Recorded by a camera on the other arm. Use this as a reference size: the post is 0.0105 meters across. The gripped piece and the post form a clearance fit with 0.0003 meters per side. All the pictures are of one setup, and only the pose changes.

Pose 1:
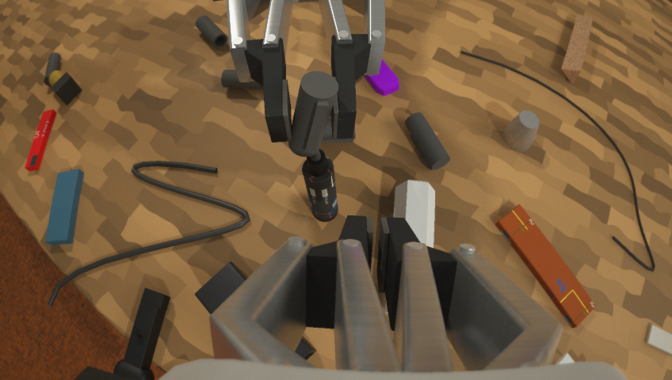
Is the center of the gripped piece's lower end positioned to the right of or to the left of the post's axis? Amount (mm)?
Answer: 4 mm left
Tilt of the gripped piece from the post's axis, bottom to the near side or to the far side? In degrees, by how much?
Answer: 1.5° to the near side

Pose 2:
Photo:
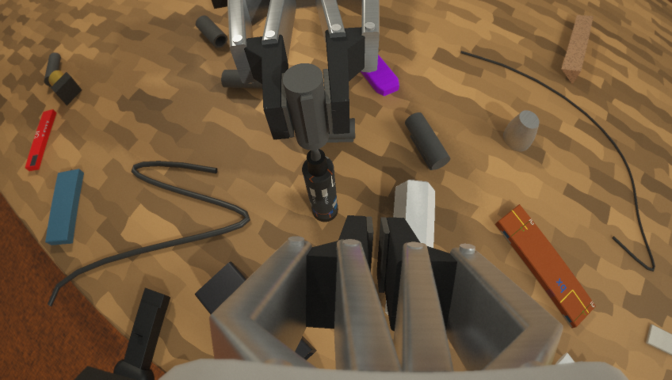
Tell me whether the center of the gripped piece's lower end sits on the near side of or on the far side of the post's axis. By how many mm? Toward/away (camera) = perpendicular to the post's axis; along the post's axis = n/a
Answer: 0 mm
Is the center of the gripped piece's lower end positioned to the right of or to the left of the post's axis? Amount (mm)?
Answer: 0 mm
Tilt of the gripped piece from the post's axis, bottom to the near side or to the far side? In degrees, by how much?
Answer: 0.2° to the near side

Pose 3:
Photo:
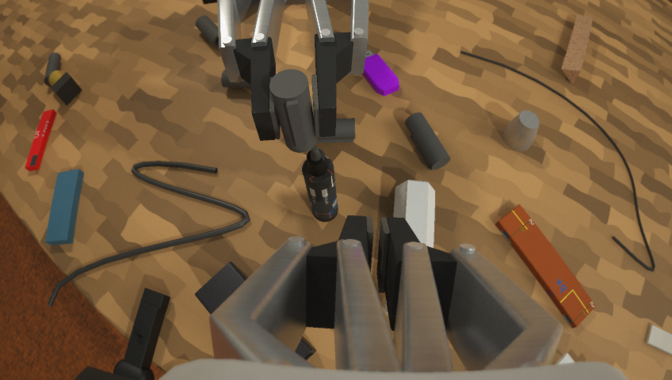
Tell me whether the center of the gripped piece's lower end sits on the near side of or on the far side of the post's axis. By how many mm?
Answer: 3 mm to the far side
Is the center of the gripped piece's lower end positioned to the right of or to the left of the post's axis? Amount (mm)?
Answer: 5 mm left
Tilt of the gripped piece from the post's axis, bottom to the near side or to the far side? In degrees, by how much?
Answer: 0.0°

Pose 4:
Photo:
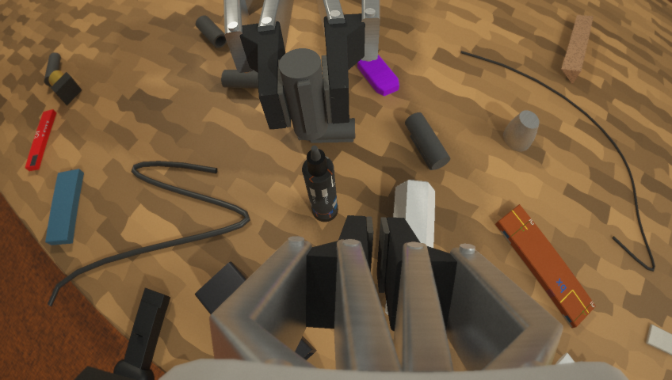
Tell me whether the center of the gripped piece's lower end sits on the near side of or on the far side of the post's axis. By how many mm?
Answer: 0 mm
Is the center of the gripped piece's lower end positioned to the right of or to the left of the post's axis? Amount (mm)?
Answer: 0 mm
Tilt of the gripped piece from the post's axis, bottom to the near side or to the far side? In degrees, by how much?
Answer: 0.0°

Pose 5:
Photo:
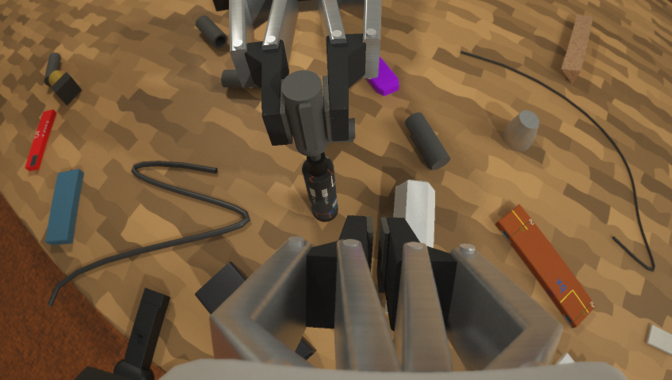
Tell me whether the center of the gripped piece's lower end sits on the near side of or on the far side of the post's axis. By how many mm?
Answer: 3 mm to the near side
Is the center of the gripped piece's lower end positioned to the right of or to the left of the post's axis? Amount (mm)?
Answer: 1 mm left
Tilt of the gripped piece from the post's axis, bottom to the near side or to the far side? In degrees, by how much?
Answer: 0.0°
